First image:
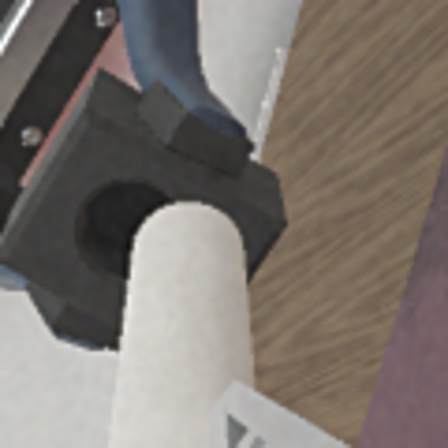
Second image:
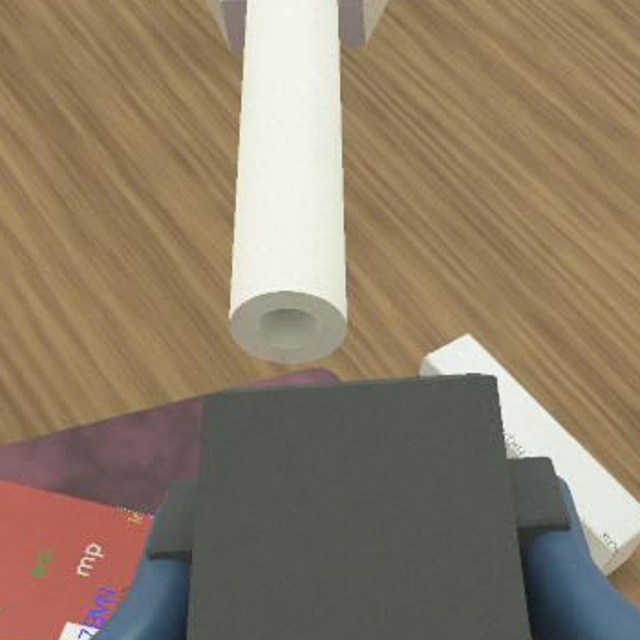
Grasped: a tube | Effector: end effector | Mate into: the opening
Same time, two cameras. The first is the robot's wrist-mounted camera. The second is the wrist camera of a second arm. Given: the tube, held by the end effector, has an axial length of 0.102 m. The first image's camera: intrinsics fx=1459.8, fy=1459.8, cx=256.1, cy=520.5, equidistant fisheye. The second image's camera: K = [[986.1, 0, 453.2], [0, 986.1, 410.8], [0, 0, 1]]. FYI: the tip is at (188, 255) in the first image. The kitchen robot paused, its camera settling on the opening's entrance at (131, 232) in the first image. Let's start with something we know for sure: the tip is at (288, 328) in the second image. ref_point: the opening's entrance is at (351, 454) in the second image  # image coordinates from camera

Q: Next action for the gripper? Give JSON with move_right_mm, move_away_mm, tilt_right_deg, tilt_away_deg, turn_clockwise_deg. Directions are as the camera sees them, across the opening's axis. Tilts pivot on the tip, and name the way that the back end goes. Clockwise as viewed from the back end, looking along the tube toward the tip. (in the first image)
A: {"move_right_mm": -9.9, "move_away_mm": 5.4, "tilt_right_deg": 0, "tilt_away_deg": 0, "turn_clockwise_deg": 0}
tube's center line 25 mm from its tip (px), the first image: (187, 310)
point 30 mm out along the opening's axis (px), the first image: (123, 289)
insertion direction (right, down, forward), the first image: [-0.04, -0.48, 0.88]
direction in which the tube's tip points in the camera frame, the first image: [-0.04, -0.48, 0.88]
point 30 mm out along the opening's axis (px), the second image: (346, 280)
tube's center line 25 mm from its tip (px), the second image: (290, 209)
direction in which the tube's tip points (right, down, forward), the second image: [0.08, 0.83, -0.55]
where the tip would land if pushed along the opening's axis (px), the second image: (286, 483)
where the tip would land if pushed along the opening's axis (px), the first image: (189, 207)

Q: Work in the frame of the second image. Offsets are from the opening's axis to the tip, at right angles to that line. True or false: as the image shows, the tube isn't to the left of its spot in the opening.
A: False
